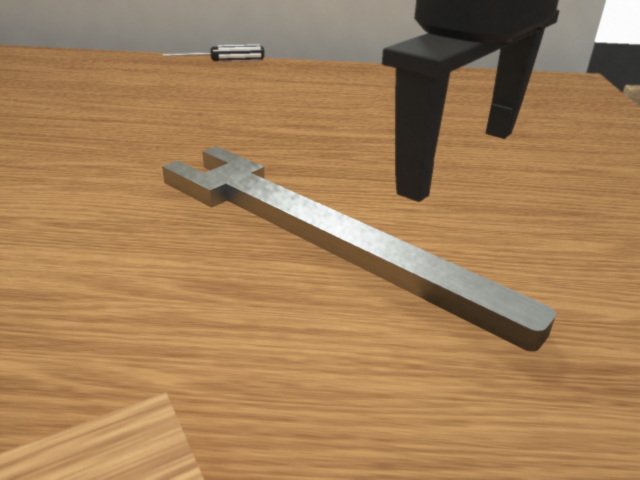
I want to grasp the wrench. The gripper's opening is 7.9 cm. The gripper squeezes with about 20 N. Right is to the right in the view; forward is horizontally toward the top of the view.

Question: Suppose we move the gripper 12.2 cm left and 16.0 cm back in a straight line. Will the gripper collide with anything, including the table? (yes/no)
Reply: no
